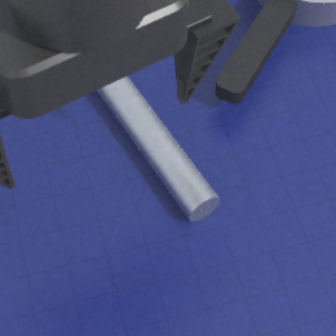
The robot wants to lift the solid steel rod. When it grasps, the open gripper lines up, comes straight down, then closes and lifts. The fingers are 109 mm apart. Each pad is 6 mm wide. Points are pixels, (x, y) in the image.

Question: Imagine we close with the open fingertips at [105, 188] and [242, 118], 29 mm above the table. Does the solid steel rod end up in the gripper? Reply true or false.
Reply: false
